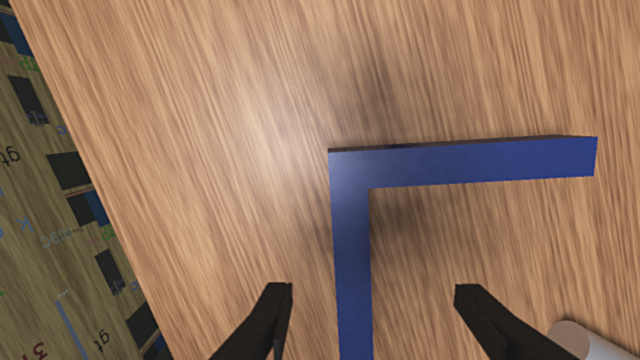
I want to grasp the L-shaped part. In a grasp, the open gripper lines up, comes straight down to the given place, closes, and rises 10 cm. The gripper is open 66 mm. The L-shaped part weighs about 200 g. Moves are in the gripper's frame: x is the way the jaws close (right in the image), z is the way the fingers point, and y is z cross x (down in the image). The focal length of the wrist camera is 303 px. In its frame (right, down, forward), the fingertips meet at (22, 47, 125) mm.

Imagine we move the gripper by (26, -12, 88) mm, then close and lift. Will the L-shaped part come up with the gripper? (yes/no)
no

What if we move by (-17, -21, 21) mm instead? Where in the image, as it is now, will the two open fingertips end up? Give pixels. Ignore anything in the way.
(261, 228) and (402, 228)

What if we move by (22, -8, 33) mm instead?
(342, 243) and (472, 243)

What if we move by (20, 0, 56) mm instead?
(336, 241) and (448, 241)

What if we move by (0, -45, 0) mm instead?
(289, 187) and (462, 187)

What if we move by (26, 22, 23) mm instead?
(351, 308) and (485, 309)

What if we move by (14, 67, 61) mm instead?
(327, 334) and (429, 336)

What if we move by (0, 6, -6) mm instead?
(291, 316) and (459, 318)
